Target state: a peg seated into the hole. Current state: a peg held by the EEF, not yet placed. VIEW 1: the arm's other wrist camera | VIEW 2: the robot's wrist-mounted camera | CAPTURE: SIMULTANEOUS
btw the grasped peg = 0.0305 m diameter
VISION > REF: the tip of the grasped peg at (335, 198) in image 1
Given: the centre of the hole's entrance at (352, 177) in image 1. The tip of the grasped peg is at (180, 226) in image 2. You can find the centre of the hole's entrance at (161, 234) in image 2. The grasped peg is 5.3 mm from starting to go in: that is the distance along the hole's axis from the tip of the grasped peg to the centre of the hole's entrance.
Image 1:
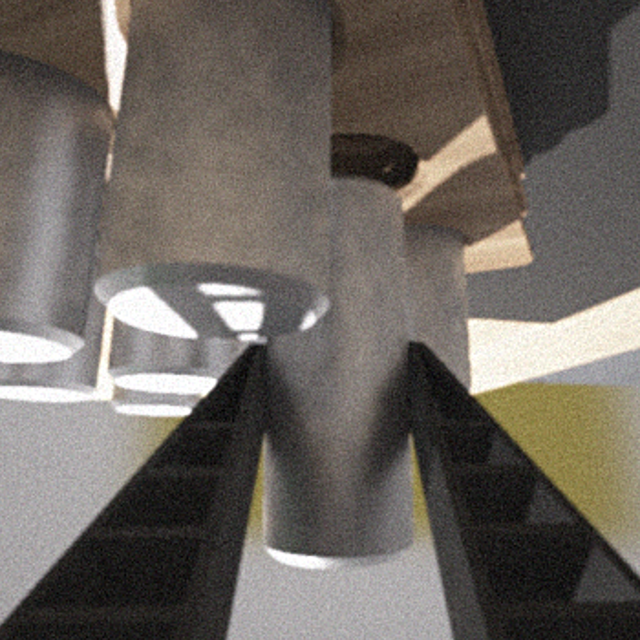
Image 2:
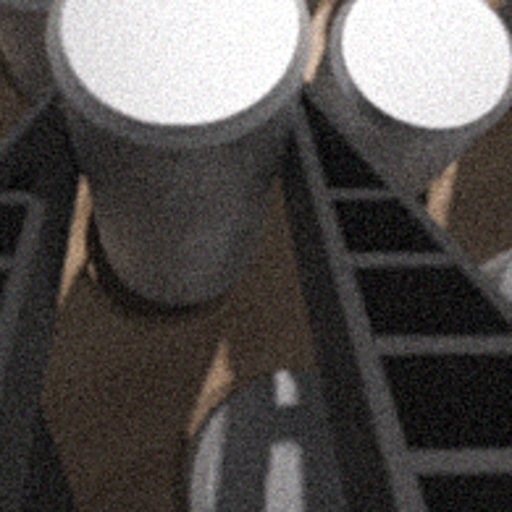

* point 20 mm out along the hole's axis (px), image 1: (352, 258)
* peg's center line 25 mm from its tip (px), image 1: (336, 306)
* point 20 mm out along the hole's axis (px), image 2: (160, 209)
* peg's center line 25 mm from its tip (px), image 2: (180, 179)
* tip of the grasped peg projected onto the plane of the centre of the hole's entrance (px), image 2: (180, 232)
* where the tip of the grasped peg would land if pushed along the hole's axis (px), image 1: (335, 178)
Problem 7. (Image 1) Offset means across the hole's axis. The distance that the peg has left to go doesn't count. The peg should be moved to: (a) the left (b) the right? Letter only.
b
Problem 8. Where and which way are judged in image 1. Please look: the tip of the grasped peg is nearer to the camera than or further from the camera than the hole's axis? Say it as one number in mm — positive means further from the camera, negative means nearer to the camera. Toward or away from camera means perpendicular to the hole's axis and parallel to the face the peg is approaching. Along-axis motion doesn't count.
0.4
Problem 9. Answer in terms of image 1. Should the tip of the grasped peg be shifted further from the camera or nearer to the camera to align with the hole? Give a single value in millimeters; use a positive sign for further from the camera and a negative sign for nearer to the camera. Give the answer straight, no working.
-0.4
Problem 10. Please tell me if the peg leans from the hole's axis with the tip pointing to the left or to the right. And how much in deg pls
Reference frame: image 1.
1° left
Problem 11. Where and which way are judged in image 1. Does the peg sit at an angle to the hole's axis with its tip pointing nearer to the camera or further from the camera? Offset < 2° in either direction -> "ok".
nearer
